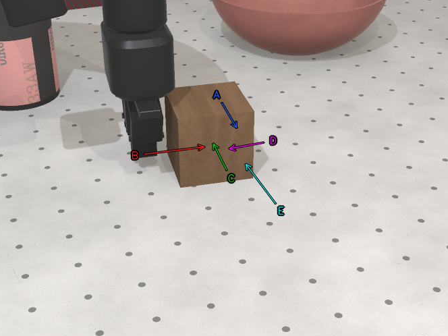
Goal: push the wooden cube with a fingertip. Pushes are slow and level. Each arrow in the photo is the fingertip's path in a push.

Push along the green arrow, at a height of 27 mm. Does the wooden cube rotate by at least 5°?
No.

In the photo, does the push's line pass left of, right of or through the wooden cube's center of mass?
Through it

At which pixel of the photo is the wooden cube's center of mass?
[208, 133]
